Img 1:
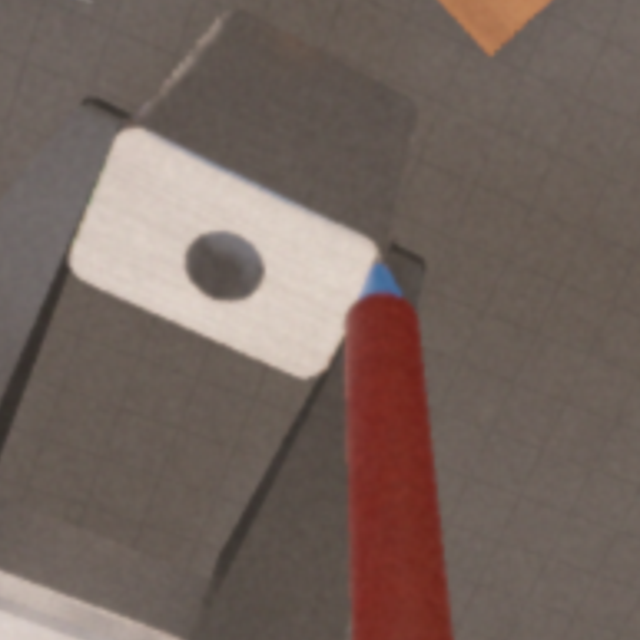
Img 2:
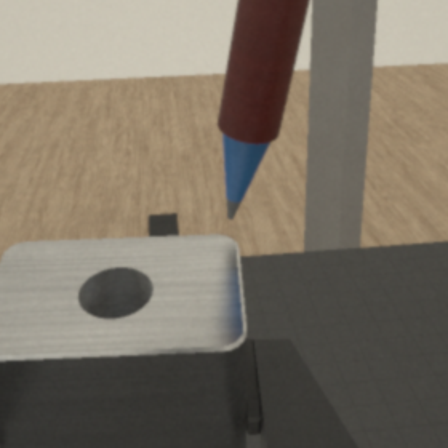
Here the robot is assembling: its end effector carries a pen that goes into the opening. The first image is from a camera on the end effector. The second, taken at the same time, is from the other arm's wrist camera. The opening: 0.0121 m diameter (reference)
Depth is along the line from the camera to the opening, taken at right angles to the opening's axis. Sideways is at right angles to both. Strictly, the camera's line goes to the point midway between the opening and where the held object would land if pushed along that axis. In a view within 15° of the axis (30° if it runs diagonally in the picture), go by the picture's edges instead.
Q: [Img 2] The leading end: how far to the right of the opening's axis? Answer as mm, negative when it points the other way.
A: 20
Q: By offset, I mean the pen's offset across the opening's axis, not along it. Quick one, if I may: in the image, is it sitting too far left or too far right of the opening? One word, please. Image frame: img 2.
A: right
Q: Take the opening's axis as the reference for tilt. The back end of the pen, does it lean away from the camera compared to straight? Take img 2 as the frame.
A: No
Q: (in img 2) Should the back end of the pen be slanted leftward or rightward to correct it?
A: It should be slanted leftward.
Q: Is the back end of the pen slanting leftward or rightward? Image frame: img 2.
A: It slants rightward.
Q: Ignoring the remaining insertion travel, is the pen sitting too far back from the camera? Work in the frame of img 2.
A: Yes.
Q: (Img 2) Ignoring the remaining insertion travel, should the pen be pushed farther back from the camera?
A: No.
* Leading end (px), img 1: (377, 257)
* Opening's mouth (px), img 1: (224, 267)
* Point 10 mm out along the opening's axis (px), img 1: (210, 294)
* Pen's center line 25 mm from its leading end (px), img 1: (383, 348)
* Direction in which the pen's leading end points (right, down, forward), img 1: [-0.18, -0.60, 0.78]
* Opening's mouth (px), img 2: (115, 291)
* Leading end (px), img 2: (230, 218)
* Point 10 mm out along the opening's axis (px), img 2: (109, 243)
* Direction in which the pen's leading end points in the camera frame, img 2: [-0.15, 0.83, 0.53]
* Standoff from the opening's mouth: 3 mm
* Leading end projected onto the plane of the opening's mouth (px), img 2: (230, 233)
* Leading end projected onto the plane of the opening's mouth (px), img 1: (379, 248)
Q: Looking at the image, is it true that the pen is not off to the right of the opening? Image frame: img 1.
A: No
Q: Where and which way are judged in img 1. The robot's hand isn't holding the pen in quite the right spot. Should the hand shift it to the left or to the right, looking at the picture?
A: It should shift it to the left.
